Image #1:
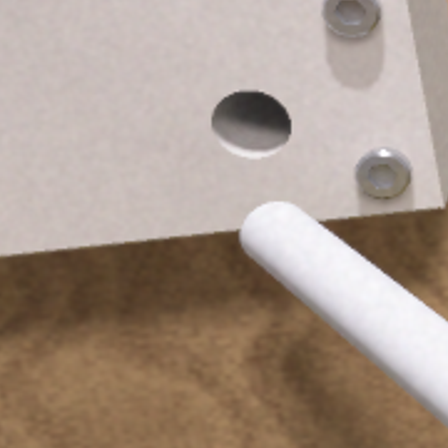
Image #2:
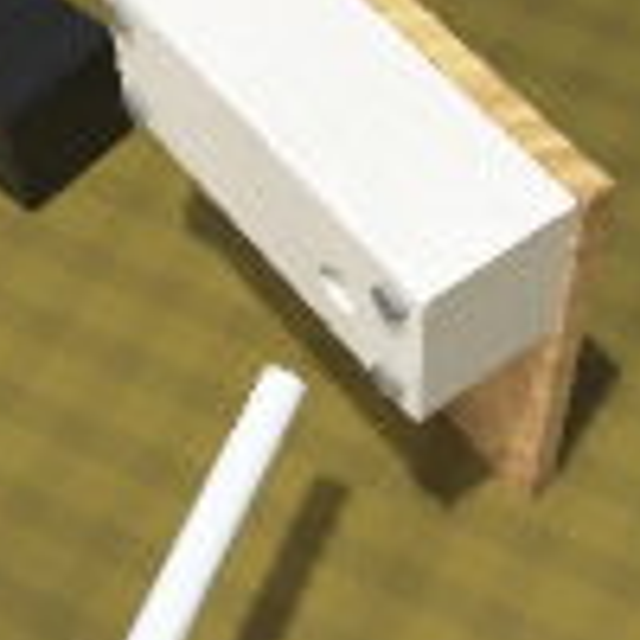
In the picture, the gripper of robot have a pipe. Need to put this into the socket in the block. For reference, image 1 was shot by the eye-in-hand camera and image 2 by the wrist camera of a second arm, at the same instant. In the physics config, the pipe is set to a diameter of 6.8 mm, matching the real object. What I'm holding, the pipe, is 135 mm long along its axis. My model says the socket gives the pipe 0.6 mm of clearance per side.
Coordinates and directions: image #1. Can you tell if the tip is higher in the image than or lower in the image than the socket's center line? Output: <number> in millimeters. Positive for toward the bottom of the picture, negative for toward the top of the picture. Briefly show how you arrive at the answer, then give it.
Tip at [275, 232], socket at [251, 124]
Gap along the axis ≈ 12.2 mm
Pushed straight in, it lands at [299, 192]
Its miss has a component of 72.1 px toward the bottom of the picture
Scale that way ≈ 8.42 px/mm
Offset = 72.1 / 8.42 = 8.6 mm
Final answer: 8.6
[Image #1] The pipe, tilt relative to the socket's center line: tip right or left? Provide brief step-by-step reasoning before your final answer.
Tip at [275, 232]
30 mm back along its center line: [386, 322]
If it were straight, that would be at [198, 356]
The difference has a component of 178.5 px right
At about 11.91 px/mm, that's 178.5 / 11.91 = 15.0 mm
Its rear end leans asin(15.0 / 30) = 30° that way, so its tip points left
Final answer: Left
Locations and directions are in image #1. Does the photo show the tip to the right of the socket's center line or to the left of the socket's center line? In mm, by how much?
3.5 mm right
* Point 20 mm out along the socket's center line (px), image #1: [203, 186]
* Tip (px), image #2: [284, 383]
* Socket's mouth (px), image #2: [337, 289]
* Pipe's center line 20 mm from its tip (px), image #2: [225, 502]
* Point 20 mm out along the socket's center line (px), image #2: [221, 364]
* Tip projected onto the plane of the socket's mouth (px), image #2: [352, 338]
